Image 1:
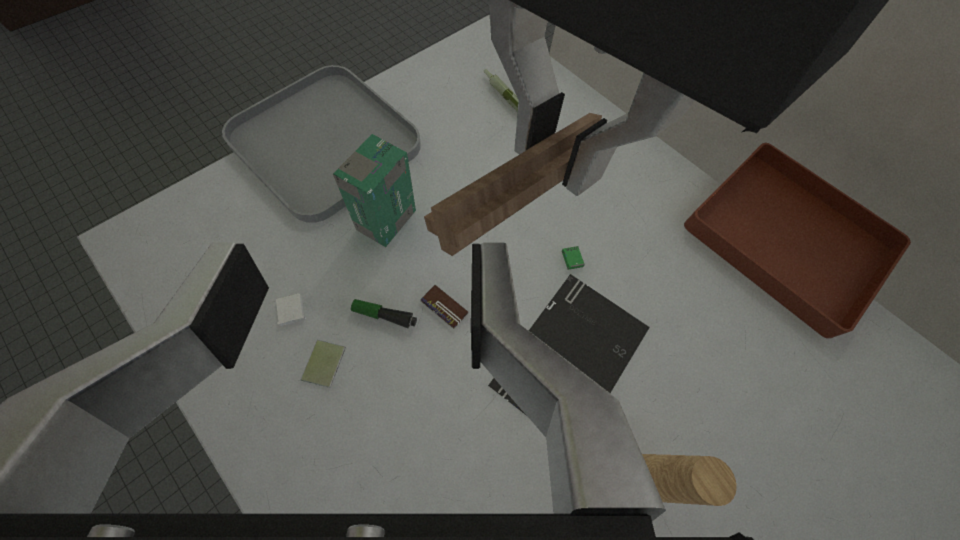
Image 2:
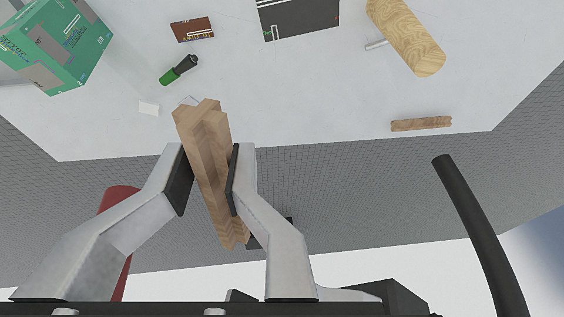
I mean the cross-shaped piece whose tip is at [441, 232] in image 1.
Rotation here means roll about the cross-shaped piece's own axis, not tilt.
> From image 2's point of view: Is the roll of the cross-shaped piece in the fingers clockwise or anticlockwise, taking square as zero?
clockwise
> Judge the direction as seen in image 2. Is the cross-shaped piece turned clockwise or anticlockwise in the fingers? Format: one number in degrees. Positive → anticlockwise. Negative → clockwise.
-19
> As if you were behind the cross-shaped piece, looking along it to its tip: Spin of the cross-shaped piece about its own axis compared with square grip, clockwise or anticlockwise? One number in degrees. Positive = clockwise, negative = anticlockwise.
+19
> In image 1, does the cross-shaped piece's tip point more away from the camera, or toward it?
toward
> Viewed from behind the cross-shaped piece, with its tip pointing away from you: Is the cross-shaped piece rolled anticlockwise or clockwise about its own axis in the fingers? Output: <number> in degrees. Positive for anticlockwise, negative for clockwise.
-19
